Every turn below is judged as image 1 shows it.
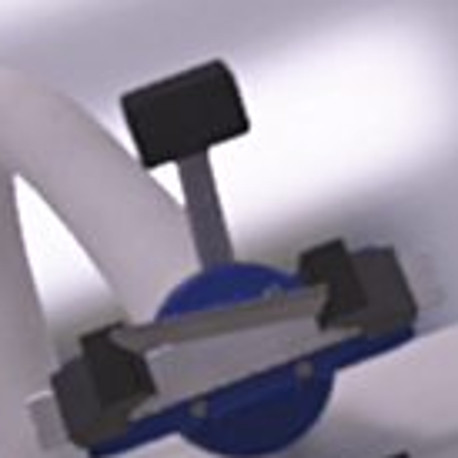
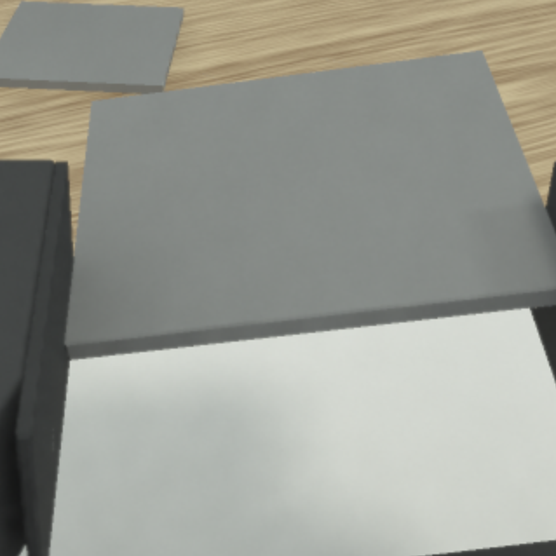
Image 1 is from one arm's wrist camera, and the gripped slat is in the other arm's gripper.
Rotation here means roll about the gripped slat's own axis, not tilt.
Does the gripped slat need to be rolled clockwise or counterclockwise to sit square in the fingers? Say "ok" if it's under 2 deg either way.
counterclockwise

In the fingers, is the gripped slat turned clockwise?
yes

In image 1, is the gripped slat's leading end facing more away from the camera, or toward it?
toward
